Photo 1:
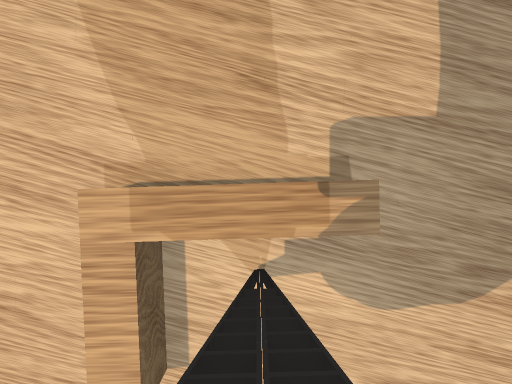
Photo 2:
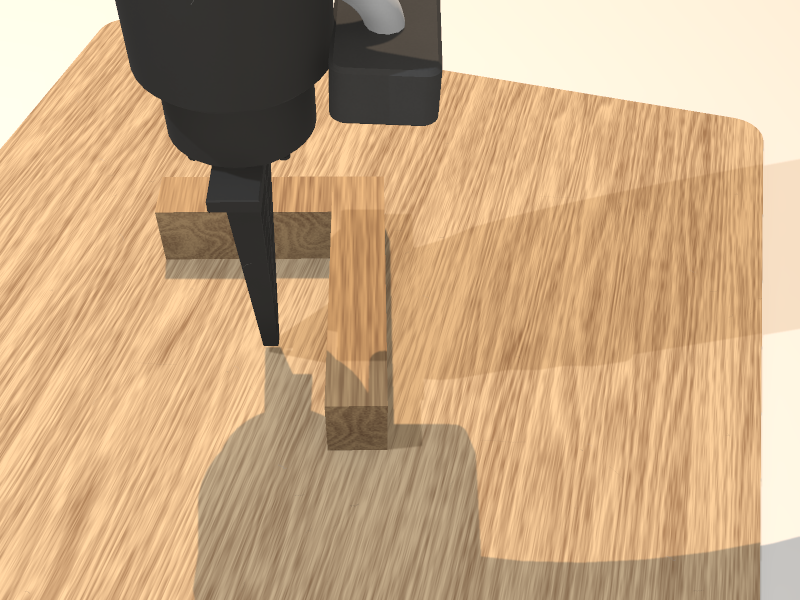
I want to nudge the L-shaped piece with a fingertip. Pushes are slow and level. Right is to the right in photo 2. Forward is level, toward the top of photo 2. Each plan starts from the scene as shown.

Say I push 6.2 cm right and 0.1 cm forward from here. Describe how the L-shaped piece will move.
It slides, and turns counterclockwise by about 25° (seen from above).

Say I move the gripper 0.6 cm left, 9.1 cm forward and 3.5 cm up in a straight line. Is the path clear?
No.

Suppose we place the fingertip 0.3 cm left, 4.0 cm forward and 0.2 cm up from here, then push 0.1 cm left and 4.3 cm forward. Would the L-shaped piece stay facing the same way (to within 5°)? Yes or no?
No

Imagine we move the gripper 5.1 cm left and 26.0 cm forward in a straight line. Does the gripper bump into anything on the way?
Yes.

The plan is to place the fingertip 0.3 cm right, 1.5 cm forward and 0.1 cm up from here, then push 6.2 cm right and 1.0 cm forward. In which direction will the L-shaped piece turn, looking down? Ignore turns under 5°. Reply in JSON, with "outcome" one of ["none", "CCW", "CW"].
{"outcome": "CCW"}

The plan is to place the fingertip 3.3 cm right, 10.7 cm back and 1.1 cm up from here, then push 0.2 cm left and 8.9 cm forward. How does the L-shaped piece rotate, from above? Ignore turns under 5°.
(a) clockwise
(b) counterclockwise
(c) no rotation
c

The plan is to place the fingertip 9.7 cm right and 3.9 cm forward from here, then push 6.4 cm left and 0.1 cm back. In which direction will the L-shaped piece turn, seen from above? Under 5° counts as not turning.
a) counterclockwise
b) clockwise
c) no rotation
c

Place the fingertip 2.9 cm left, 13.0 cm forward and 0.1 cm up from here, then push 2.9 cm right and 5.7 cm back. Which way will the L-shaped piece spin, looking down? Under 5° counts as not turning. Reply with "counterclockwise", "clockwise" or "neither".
neither

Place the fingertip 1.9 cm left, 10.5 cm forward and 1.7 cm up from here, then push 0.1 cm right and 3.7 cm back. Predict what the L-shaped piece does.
It slides, and turns counterclockwise by about 10° (seen from above).

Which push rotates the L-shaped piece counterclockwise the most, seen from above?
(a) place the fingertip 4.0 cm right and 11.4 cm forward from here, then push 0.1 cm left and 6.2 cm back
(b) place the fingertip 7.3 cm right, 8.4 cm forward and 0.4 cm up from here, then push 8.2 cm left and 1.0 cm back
(b)

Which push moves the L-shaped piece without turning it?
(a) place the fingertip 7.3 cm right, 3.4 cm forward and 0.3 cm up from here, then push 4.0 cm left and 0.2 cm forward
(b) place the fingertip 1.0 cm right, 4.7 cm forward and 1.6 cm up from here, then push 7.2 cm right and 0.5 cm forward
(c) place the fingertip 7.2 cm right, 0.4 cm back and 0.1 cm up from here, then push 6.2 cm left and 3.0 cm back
(a)

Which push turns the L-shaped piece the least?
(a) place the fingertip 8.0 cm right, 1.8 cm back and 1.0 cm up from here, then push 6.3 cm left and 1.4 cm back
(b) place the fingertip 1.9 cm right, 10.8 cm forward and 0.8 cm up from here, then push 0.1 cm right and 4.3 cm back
(b)

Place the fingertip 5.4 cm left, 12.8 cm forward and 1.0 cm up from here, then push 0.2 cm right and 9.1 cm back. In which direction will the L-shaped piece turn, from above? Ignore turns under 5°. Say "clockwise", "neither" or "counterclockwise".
counterclockwise

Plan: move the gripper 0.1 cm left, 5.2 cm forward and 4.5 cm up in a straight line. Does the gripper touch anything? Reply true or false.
false

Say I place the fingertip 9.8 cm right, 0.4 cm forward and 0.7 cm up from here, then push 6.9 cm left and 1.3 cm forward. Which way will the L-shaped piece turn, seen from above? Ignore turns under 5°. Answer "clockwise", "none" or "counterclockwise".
clockwise

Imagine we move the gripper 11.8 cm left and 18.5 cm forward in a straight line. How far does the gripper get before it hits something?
About 6.1 cm
